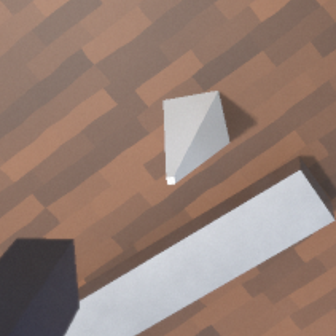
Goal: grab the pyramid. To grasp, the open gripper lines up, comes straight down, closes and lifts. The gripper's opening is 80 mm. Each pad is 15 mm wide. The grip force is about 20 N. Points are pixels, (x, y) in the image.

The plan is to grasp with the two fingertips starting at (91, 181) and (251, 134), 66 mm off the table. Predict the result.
It's held firmly, and lifts cleanly.
